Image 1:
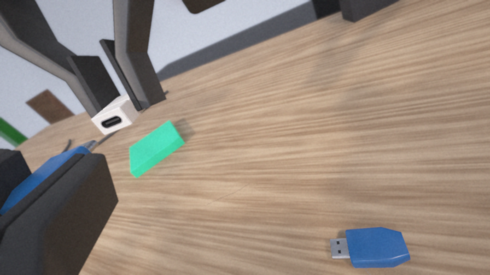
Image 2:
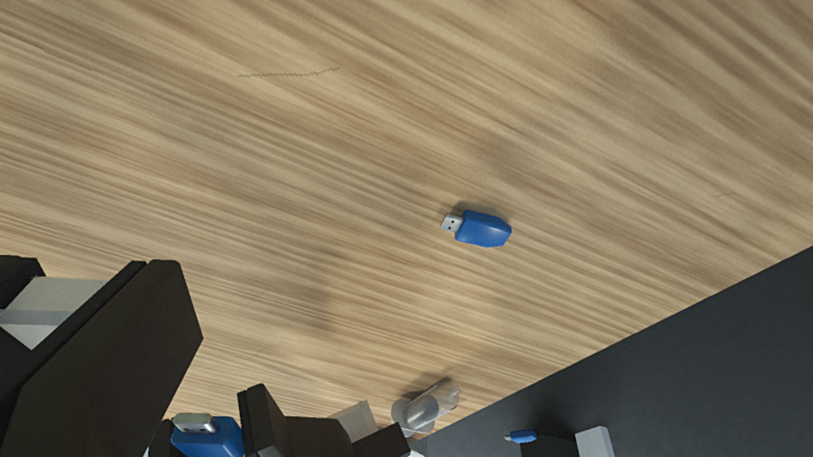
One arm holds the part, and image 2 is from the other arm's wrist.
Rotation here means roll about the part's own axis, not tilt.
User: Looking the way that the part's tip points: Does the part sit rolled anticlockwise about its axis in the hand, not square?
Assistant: yes
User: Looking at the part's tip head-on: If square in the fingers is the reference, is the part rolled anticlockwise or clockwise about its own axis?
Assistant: clockwise
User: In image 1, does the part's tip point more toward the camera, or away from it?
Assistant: away
